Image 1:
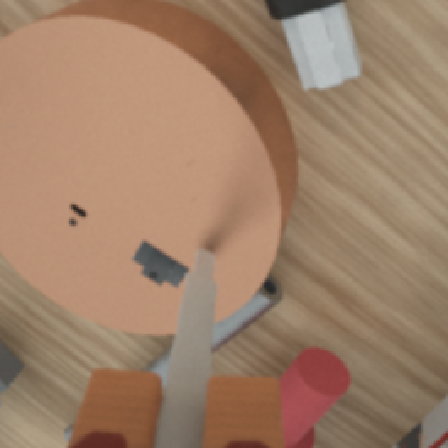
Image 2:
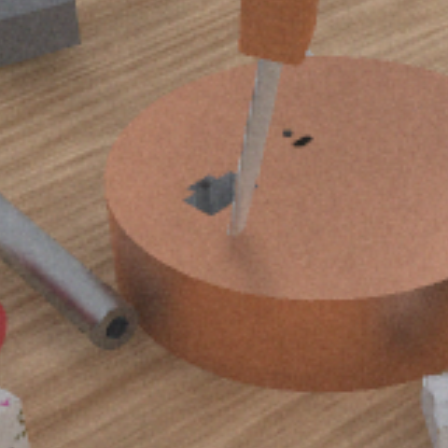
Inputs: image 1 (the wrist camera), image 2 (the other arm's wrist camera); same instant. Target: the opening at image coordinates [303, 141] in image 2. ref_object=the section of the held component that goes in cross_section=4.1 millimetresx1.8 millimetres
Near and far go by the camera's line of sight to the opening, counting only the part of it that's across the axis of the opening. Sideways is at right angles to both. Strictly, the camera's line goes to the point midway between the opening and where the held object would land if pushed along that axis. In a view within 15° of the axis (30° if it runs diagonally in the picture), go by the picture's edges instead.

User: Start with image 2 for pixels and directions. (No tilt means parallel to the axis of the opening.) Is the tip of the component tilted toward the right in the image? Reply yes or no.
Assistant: no

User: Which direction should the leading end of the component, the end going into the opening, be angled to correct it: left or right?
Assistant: right

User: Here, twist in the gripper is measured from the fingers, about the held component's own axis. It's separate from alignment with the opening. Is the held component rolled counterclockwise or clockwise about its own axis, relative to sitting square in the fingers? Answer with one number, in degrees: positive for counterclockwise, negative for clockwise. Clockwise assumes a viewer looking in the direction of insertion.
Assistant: -22

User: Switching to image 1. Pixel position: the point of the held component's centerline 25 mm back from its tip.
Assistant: (198, 308)

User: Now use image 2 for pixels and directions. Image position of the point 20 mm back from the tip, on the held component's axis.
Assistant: (252, 153)

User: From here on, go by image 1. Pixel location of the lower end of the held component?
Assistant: (205, 254)

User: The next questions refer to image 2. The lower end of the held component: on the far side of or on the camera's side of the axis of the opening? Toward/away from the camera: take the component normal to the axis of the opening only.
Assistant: Camera's side

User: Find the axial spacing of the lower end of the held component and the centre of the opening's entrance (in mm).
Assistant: 0.9

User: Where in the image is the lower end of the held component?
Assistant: (236, 228)

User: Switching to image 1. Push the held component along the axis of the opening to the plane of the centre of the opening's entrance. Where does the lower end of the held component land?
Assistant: (206, 252)

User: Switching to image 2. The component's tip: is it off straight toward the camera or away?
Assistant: Away, by 17°.

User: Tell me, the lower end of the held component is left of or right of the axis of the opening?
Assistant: Left

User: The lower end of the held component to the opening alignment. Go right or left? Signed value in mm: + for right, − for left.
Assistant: 12.4

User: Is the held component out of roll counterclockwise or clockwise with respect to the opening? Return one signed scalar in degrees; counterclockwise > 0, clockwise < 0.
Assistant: 7

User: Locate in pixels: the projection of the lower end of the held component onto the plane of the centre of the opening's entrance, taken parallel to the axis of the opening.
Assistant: (236, 233)

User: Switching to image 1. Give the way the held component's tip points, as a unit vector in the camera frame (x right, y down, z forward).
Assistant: [-0.01, -0.15, 0.99]

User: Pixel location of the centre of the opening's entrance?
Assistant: (78, 210)

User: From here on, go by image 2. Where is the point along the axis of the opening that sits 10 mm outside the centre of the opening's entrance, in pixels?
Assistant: (302, 94)

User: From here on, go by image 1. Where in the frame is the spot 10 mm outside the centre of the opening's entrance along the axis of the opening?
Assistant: (57, 234)

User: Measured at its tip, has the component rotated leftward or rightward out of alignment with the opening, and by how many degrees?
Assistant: Leftward, 4°

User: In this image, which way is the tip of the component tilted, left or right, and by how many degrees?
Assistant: Left, 4 degrees
